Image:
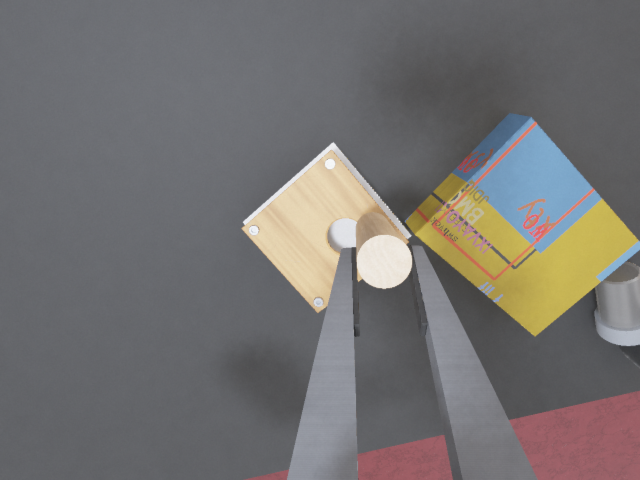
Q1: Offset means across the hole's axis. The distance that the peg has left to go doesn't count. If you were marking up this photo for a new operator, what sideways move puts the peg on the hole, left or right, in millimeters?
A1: Left, 14.0 mm

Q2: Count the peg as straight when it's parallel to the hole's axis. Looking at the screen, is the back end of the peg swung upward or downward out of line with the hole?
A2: upward

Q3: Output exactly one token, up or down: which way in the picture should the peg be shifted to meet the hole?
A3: down

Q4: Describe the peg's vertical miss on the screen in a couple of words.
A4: Too far up

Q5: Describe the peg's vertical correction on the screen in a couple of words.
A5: Move it down
